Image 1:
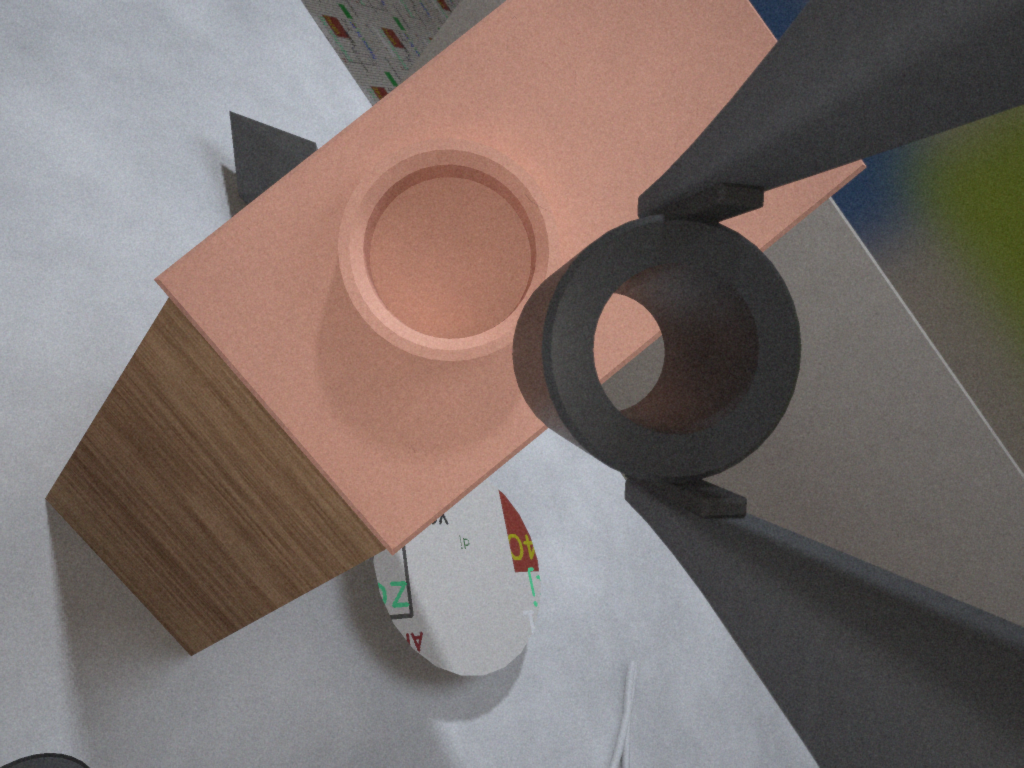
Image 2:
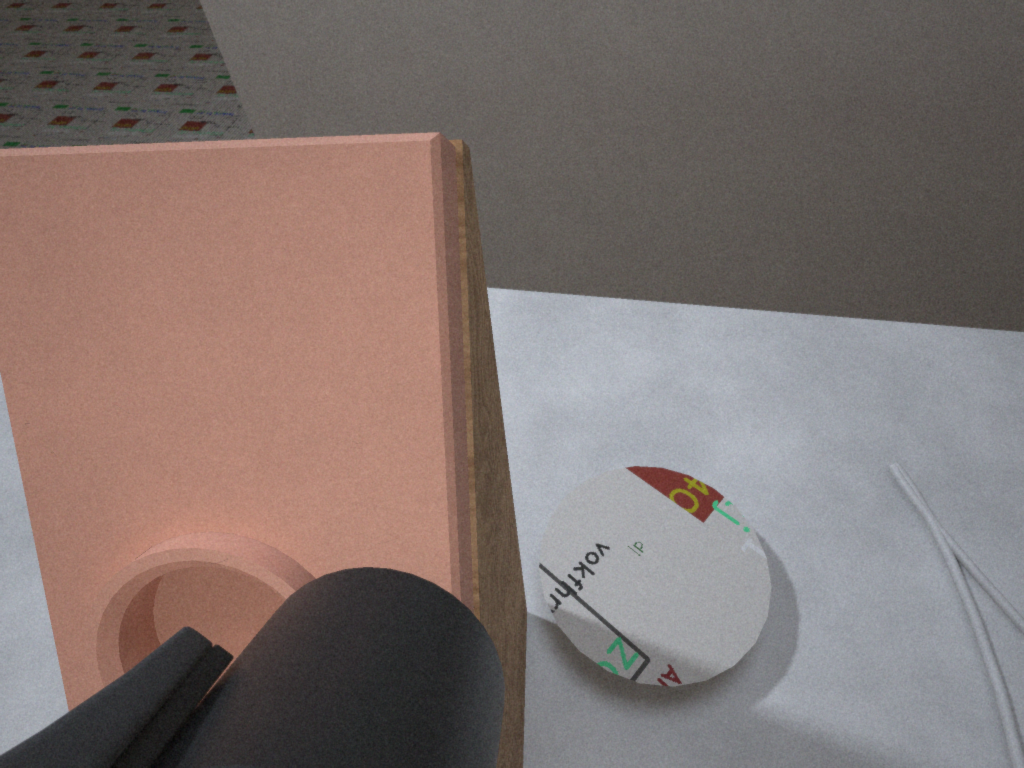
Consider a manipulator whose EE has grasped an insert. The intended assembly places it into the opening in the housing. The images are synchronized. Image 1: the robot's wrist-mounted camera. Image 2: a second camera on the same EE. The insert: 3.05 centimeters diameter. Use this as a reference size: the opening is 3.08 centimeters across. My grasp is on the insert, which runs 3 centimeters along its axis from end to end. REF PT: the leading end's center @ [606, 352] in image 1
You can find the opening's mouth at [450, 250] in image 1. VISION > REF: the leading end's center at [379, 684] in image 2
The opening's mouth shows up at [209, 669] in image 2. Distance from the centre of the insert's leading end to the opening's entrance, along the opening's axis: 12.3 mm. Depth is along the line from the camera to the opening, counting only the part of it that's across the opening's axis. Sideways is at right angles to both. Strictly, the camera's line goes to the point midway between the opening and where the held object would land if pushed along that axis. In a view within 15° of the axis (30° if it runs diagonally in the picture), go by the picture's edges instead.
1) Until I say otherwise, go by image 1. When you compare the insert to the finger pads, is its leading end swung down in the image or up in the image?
Down
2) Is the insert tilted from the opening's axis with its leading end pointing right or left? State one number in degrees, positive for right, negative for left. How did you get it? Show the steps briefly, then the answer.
Leading end at [606, 352]
20 mm back along its center line: [648, 350]
If it were straight, that would be at [644, 354]
The difference has a component of 3.9 px right
At about 7.65 px/mm, that's 3.9 / 7.65 = 0.5 mm
Its rear end leans asin(0.5 / 20) = 1° that way, so its leading end points left
Final answer: -1
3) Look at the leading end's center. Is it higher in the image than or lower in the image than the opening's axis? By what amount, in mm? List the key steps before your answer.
Leading end at [606, 352], opening at [450, 250]
Gap along the axis ≈ 12.3 mm
Pushed straight in, it lands at [590, 351]
Its miss has a component of 100.2 px down in the image
Scale that way ≈ 5.66 px/mm
Offset = 100.2 / 5.66 = 17.7 mm
Final answer: Lower, 17.7 mm
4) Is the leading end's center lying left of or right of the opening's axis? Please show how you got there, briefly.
Leading end at [606, 352], opening at [450, 250]
Gap along the axis ≈ 12.3 mm
Pushed straight in, it lands at [590, 351]
Its miss has a component of 139.9 px right
Scale that way ≈ 5.6 px/mm
Offset = 139.9 / 5.6 = 25.0 mm
Final answer: Right
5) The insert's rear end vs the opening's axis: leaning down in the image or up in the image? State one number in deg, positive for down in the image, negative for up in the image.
-2
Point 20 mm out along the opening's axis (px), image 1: [448, 229]
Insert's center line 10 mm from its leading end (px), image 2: [351, 748]
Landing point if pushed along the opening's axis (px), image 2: [403, 623]
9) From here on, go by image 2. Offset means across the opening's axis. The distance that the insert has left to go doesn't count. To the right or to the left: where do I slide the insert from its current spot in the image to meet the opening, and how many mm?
To the left, 20.1 mm
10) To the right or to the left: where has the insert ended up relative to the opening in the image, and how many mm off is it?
To the right, 20.1 mm
